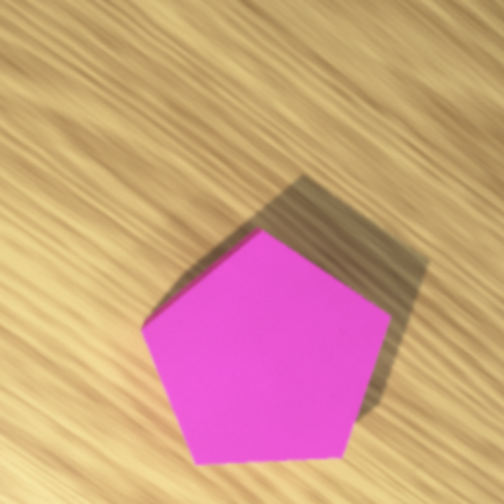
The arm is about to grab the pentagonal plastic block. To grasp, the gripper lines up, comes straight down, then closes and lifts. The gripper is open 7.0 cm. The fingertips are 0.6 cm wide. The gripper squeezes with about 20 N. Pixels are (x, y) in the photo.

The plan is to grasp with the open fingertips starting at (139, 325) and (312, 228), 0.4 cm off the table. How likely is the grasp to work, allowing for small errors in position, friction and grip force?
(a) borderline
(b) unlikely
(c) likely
a
